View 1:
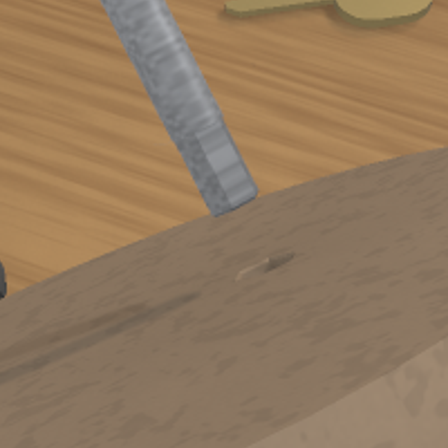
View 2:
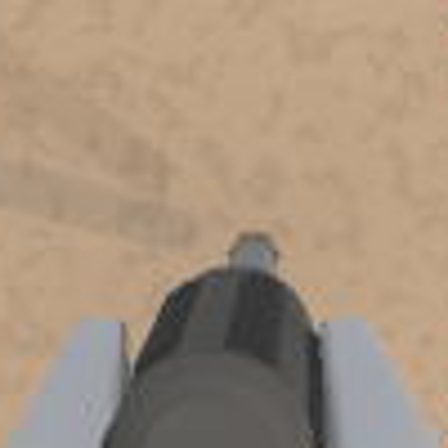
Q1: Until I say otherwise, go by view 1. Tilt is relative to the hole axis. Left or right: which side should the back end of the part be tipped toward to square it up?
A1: Right
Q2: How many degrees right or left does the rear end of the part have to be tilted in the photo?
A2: 4.4° right.
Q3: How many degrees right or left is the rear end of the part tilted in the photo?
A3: 4.4° left.
